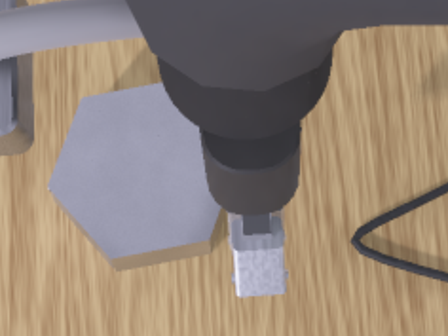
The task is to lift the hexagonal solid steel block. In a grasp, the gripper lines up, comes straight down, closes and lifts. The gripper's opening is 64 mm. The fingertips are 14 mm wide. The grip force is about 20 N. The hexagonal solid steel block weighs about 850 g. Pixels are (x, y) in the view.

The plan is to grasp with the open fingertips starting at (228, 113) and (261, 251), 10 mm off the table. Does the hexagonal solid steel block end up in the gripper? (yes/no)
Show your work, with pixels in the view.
Way in: clear.
The fingers overlap it by 14 mm from their tips.
They meet a corner or a slope.
That's too steep for friction to hold.
Answer: no
